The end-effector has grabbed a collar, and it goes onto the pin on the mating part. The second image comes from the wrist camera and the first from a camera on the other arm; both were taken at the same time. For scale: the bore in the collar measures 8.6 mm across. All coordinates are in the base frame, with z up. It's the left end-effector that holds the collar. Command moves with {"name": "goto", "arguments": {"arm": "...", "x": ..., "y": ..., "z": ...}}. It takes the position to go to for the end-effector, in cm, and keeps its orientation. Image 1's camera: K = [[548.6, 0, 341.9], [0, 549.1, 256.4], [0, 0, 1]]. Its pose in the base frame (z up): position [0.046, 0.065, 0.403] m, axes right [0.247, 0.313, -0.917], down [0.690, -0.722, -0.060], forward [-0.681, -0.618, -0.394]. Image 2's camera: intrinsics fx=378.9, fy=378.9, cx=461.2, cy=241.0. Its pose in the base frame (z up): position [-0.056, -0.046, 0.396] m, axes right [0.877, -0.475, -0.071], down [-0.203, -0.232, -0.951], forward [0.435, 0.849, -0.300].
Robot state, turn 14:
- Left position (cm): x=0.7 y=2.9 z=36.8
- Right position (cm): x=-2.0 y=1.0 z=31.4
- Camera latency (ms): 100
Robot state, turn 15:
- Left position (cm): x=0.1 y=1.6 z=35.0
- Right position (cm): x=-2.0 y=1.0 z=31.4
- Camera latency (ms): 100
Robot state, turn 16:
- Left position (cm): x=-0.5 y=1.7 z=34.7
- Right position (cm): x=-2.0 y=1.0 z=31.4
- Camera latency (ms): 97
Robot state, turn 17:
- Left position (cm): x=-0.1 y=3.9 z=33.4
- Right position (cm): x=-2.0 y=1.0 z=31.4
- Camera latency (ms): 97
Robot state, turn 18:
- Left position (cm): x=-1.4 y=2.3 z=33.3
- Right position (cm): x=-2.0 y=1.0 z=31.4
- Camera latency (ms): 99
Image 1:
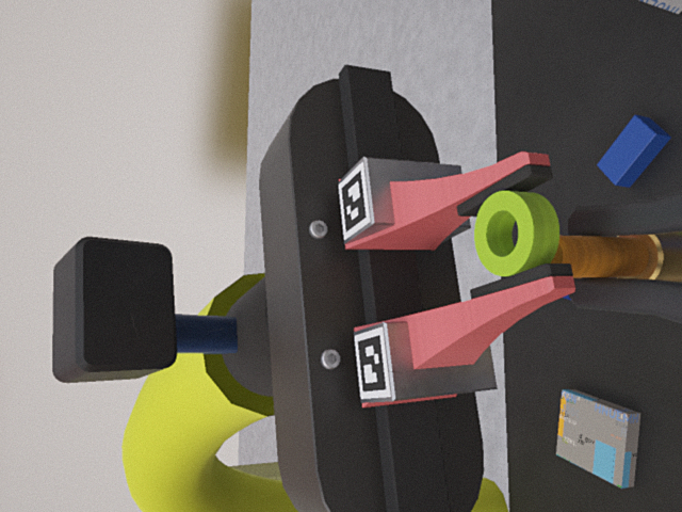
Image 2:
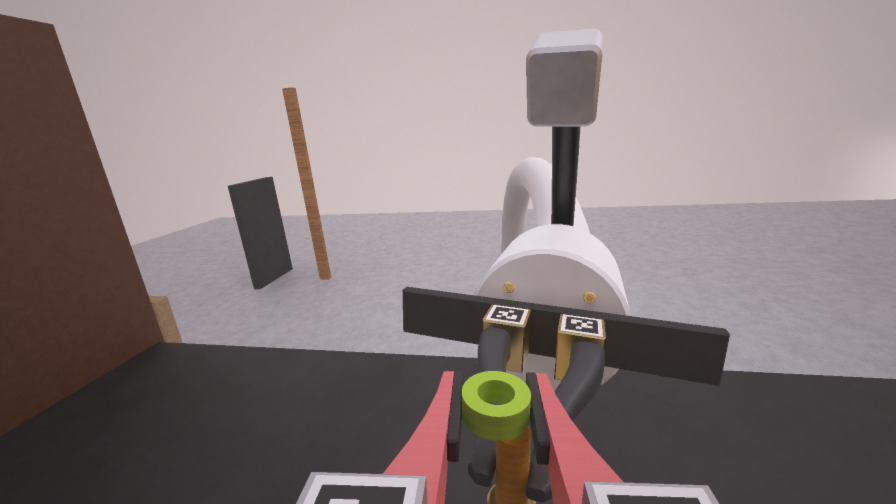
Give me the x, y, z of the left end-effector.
x=-1.4 y=2.3 z=33.3
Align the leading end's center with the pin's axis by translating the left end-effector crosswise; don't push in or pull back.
{"name": "goto", "arguments": {"arm": "left", "x": -1.0, "y": 2.1, "z": 33.3}}
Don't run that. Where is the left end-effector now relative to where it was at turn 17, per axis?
x=-1.3 y=-1.6 z=-0.1
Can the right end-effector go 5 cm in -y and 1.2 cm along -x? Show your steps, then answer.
Now at x=-2.0 y=1.0 z=31.4
Move by x=-1.2 y=-5.0 z=0.0
x: -2.0 - 1.2 = -3.2
y: 1.0 - 5.0 = -4.0
z: 31.4 + 0.0 = 31.4
Answer: {"name": "goto", "arguments": {"arm": "right", "x": -3.2, "y": -4.0, "z": 31.4}}
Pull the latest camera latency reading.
99 ms
